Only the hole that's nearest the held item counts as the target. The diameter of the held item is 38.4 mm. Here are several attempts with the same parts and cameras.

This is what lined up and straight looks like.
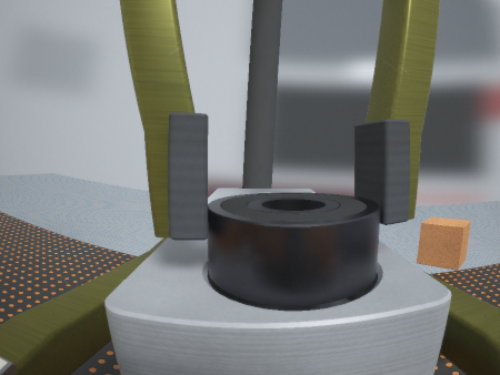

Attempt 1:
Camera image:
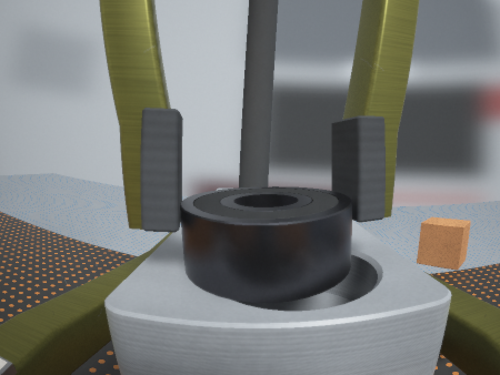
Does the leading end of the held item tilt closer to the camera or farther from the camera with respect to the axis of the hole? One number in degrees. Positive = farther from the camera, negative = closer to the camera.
2
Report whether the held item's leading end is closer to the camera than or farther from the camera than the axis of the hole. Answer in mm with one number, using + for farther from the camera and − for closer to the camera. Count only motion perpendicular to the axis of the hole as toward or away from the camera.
0.9
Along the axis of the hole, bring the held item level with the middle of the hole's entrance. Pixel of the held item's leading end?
(267, 266)

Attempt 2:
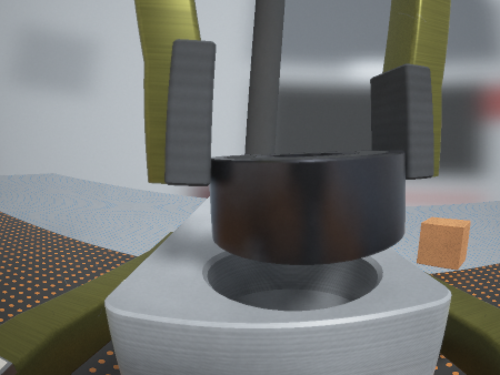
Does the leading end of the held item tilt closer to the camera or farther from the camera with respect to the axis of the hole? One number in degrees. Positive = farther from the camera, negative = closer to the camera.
1
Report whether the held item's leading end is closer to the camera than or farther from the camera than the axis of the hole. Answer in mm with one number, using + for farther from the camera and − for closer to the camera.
-7.2
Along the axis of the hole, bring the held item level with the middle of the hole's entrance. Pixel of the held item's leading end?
(307, 280)

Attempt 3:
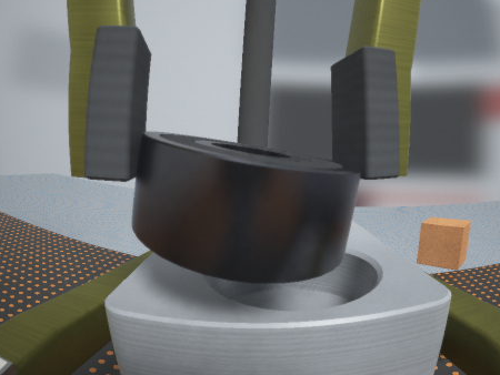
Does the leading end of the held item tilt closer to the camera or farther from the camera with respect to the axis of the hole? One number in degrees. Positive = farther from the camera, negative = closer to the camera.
3
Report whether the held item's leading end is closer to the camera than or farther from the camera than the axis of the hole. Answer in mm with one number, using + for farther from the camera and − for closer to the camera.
-13.5
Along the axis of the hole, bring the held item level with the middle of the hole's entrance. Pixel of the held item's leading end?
(240, 293)

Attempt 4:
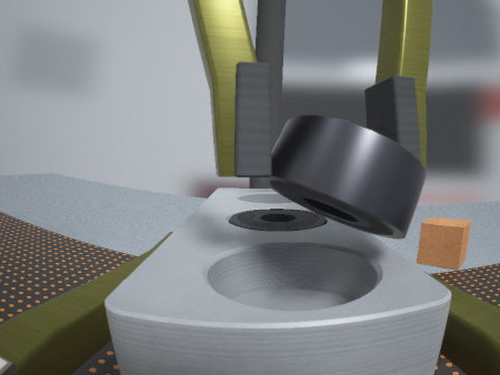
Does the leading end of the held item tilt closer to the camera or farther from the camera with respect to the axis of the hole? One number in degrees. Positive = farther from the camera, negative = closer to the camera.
-18
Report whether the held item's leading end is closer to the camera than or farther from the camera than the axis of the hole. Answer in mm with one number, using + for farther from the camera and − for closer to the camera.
5.5
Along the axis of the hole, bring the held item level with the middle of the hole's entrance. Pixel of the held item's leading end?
(328, 260)

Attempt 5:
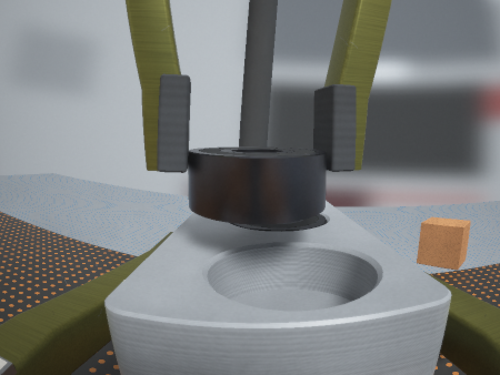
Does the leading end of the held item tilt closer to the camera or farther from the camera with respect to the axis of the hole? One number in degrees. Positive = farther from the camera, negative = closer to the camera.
3
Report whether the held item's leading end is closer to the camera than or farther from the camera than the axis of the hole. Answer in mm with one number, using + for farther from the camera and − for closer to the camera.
18.2
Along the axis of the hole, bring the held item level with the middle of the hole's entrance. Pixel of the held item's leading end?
(257, 244)
